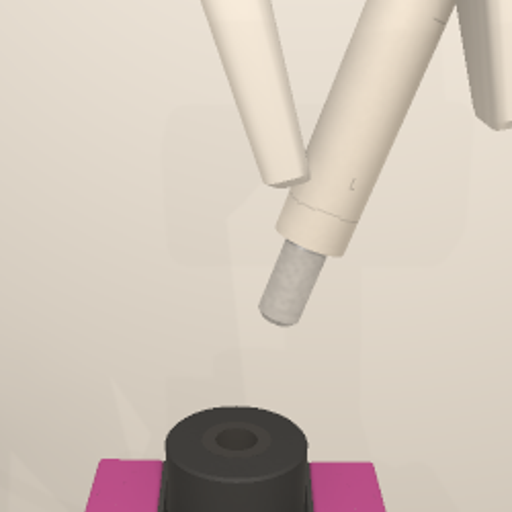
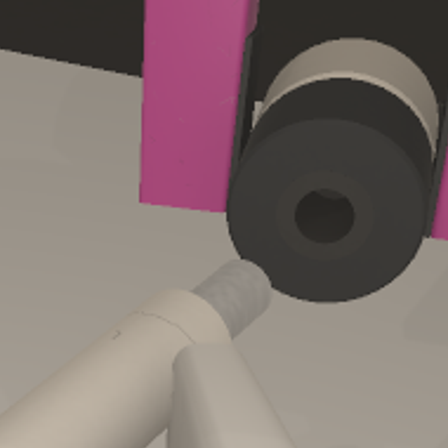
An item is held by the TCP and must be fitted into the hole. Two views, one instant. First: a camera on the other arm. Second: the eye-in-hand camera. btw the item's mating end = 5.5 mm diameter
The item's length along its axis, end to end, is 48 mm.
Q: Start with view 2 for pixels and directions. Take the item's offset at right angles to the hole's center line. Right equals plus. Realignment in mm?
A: 5.0 mm
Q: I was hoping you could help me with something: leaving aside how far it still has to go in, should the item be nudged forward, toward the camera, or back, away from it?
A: back
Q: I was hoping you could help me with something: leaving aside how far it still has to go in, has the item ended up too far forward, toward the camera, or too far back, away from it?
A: forward
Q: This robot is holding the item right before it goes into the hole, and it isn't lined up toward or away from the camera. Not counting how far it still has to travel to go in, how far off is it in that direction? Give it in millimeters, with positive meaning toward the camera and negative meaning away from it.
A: +0.6 mm
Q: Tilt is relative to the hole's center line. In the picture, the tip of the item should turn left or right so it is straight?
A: left
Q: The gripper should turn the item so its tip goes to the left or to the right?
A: So the tip goes to the left.
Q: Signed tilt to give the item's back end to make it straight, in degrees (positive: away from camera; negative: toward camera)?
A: -5°
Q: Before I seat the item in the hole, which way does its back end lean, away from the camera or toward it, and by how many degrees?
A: Away from the camera, by 5 degrees.
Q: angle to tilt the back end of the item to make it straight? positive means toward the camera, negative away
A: +5°
